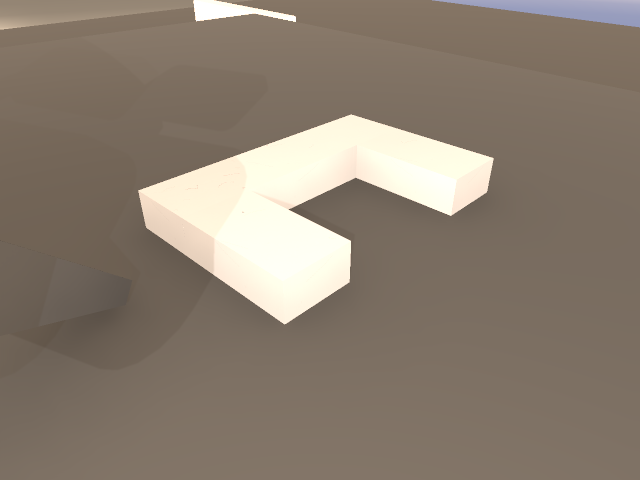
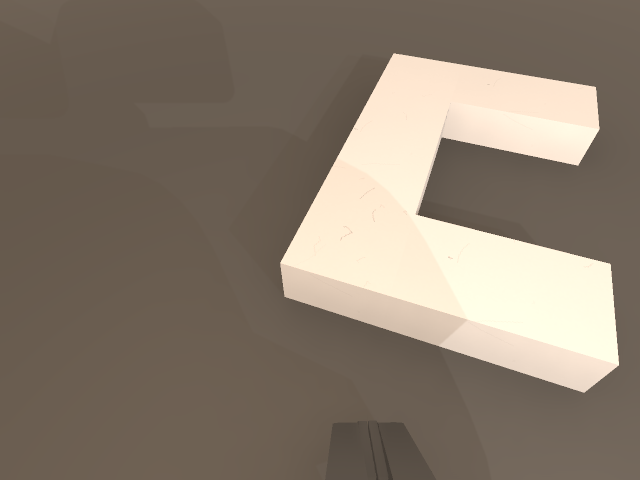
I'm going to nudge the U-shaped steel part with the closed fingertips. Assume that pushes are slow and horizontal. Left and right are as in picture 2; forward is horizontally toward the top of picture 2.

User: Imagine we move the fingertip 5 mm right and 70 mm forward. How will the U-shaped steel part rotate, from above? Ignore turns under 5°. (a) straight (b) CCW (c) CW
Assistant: c

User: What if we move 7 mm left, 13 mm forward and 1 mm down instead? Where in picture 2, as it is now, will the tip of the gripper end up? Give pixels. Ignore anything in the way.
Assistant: (334, 379)

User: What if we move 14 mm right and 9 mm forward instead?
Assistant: (423, 393)

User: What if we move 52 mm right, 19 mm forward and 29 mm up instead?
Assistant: (635, 290)

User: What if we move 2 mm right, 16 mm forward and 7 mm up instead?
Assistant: (372, 355)
